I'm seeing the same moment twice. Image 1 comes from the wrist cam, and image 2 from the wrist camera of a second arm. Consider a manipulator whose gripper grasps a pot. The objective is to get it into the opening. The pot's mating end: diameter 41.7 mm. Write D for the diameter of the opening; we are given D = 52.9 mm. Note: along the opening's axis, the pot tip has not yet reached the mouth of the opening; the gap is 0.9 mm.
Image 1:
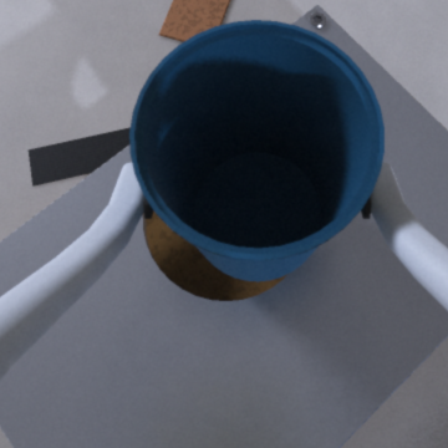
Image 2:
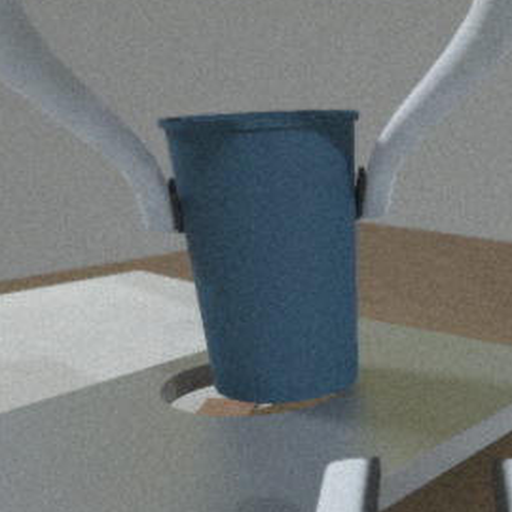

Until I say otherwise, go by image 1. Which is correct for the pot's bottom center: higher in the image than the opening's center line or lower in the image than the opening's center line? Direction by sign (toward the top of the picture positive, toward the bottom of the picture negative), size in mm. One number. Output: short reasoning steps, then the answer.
Bottom at (257, 213), opening at (227, 214)
Gap along the axis ≈ 0.9 mm
Pushed straight in, it lands at (257, 214)
Its miss has a component of 0.3 px toward the top of the picture
Scale that way ≈ 3.12 px/mm
Offset = 0.3 / 3.12 = 0.1 mm
=> 0.1

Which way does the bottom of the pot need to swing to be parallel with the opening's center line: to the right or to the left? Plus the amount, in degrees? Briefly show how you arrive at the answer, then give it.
Bottom at (257, 213)
50 mm back along its center line: (257, 165)
If it were straight, that would be at (264, 164)
The difference has a component of 7.1 px to the left
At about 4.18 px/mm, that's 7.1 / 4.18 = 1.7 mm
Its tail end leans asin(1.7 / 50) = 2° that way, so its bottom points to the right
=> 2 degrees left
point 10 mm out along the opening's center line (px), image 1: (226, 206)
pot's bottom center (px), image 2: (287, 377)
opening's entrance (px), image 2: (254, 383)
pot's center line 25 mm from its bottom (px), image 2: (278, 294)
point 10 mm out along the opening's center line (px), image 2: (251, 350)
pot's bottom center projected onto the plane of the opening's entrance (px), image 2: (287, 380)
